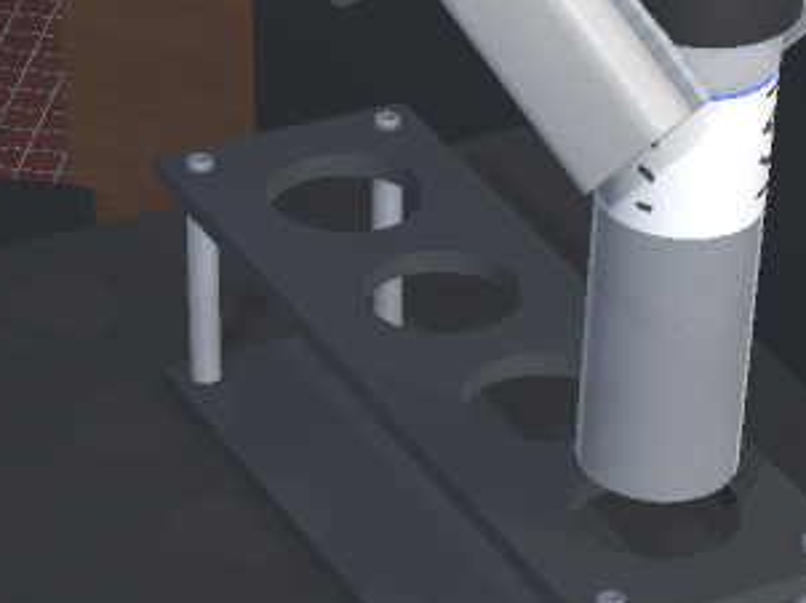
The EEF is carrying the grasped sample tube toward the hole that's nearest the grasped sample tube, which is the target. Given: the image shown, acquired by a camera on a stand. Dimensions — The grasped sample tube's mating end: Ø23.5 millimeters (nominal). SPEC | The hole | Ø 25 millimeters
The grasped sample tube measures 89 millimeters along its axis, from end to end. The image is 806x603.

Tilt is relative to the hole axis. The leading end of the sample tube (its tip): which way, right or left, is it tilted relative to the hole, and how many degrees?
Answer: Left, 2°
